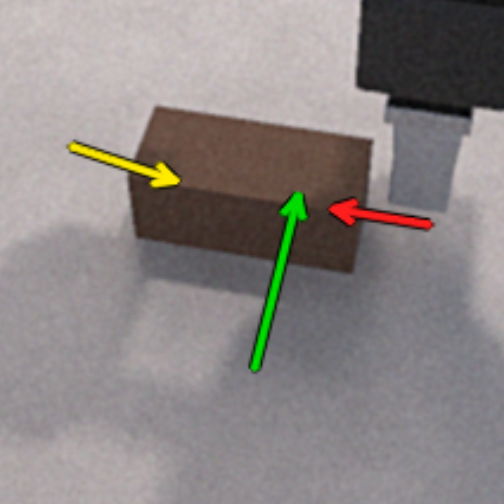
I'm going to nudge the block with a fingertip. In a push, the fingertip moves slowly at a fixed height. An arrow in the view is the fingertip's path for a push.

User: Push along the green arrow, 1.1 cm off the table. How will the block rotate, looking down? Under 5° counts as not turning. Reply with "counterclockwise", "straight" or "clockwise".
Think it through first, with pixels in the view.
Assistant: The push goes from (254, 367) to (298, 196).
In the view, it goes mostly up.
The center of mass is at (253, 188). Projected to the push's height, it's at (253, 199).
The push's line passes right of the center of mass.
Pushing up, right of the center of mass, turns it counterclockwise.
Answer: counterclockwise
